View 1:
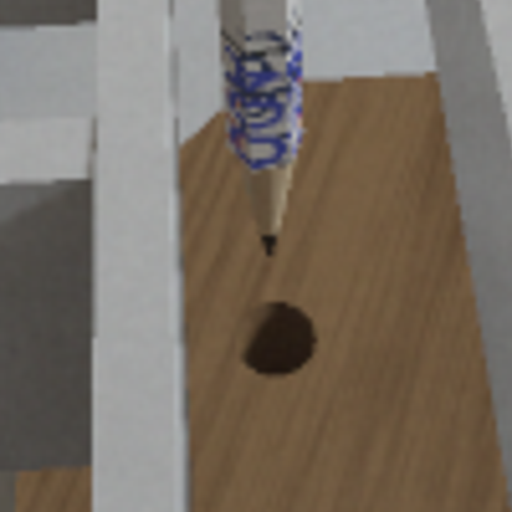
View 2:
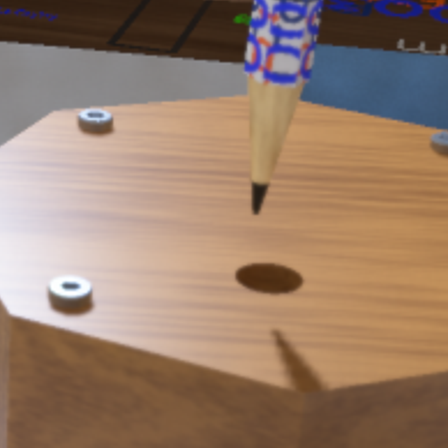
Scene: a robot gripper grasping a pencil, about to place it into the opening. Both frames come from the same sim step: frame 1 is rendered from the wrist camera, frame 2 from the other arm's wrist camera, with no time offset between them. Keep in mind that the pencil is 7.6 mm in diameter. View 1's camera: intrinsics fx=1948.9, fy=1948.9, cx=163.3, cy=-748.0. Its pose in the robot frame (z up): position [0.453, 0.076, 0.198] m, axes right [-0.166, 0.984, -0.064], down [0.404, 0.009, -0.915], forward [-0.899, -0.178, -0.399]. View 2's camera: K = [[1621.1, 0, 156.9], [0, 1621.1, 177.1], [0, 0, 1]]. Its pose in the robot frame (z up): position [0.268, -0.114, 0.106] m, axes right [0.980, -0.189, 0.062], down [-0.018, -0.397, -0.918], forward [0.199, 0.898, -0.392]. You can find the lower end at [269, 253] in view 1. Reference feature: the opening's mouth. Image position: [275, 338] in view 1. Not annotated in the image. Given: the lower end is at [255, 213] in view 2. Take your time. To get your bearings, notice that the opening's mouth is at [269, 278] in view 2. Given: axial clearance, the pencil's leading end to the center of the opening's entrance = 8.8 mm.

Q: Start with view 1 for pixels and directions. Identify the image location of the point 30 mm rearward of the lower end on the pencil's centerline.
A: [260, 42]
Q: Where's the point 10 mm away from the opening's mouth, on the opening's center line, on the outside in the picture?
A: [271, 268]
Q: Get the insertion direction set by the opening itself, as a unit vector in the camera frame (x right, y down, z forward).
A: [0.06, 0.91, 0.40]
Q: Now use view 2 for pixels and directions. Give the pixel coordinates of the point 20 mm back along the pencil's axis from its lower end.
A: [280, 50]
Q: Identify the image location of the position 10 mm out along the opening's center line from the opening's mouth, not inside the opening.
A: [276, 201]
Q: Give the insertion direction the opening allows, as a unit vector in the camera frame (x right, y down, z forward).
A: [-0.06, 0.92, 0.39]
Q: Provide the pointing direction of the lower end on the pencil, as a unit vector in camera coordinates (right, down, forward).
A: [-0.12, 0.93, 0.36]
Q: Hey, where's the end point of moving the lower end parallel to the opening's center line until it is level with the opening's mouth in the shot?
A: [249, 280]
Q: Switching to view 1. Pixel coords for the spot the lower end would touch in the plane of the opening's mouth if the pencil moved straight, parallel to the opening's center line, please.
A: [273, 314]
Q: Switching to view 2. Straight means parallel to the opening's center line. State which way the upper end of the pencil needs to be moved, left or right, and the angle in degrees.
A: Left, 3 degrees
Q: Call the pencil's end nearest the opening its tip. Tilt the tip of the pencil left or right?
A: Right
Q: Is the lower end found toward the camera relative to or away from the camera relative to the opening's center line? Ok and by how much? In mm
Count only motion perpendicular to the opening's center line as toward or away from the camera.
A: Toward, 1 mm
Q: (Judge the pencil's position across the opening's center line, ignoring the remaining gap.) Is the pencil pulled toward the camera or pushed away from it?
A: pulled
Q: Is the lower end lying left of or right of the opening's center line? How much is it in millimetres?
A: Left, 2 mm
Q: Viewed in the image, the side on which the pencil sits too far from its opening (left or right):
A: Left
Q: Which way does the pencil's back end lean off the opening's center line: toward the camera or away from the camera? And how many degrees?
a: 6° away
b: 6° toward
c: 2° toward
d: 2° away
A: d
